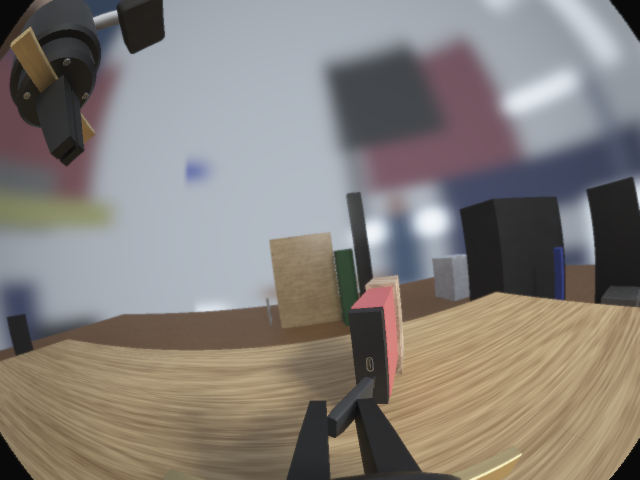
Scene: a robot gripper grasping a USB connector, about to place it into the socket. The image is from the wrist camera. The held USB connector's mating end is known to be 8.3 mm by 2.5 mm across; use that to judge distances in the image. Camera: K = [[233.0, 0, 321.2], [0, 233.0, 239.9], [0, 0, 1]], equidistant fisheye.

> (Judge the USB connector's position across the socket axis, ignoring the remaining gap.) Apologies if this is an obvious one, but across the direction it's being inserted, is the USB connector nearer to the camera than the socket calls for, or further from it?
further
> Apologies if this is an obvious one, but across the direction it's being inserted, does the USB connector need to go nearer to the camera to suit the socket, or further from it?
nearer
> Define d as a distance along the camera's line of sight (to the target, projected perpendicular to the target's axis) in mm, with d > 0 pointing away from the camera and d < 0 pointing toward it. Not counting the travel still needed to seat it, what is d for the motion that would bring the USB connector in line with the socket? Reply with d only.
-3
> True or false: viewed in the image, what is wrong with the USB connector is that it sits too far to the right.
True
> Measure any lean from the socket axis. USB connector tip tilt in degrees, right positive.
12
